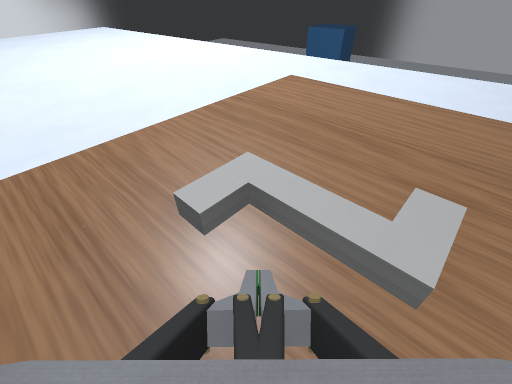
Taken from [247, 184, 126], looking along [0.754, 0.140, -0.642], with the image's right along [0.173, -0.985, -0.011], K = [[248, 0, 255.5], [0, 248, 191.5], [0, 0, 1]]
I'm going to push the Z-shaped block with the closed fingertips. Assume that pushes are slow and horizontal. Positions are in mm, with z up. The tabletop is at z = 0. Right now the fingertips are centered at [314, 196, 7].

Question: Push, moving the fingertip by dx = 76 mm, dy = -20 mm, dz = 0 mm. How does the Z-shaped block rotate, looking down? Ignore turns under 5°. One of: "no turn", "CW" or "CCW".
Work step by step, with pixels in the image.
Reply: The push goes from [258, 282] to [301, 193].
In the image, it goes mostly up.
The center of mass is at [311, 211]. Projected to the push's height, it's at [310, 215].
The push's line passes left of the center of mass.
Pushing up, left of the center of mass, turns it clockwise.
Answer: CW
